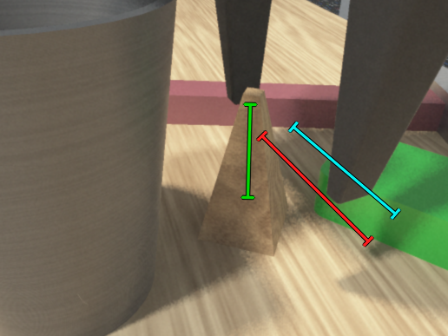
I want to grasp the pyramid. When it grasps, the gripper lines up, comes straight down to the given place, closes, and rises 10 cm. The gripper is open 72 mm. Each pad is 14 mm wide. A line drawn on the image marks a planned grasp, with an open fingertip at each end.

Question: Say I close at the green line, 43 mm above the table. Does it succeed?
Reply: Yes.
